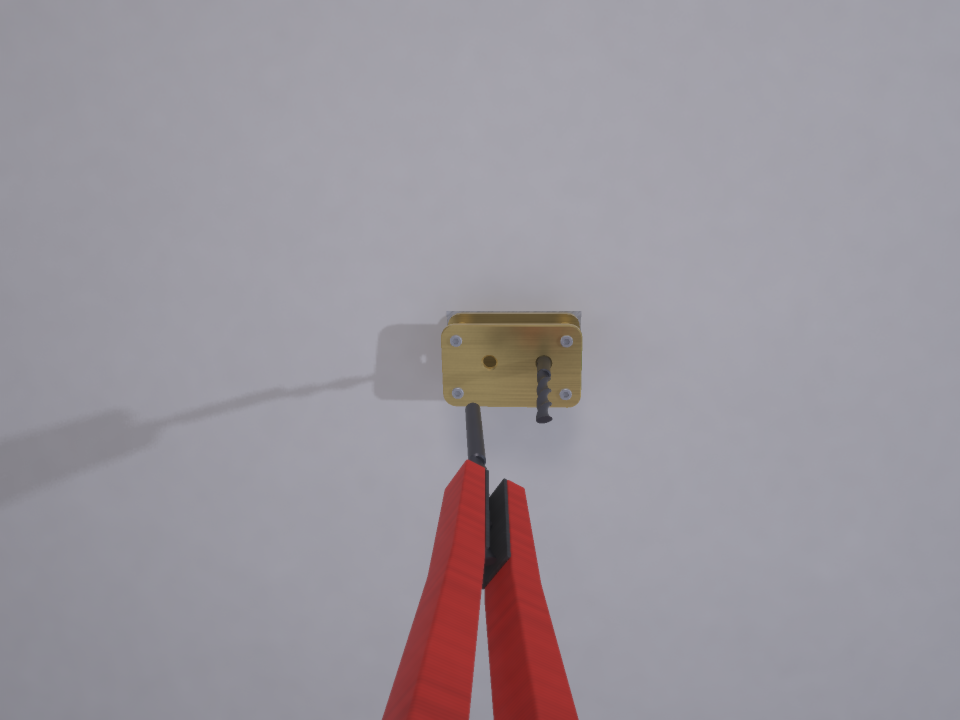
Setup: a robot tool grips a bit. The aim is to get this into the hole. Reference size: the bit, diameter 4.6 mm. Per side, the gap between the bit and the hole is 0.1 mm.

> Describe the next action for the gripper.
Tilt the bit's back end 9 degrees to the left and 2 degrees toward the viewer, pivoting on its leading end. Shift the bit 0.12 cm to the right and 0.33 cm toward the viewer. Then push it straight in.
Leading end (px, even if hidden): (472, 408)
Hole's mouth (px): (489, 362)
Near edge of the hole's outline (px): (491, 356)
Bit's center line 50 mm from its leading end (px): (480, 505)
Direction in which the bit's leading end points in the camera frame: [-0.05, -0.36, 0.93]
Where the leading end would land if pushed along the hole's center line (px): (483, 370)
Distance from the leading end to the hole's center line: 0.35 cm
